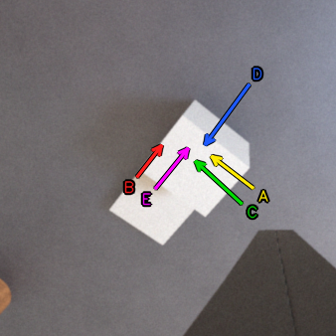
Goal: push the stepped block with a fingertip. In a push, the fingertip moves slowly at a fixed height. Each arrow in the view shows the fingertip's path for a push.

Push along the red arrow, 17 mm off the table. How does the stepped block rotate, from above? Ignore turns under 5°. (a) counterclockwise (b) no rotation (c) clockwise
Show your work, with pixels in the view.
The push goes from (137, 176) to (161, 146).
In the view, it goes mostly up.
The center of mass is at (190, 165).
The push's line passes left of the center of mass.
Pushing up, left of the center of mass, turns it clockwise.
Answer: c
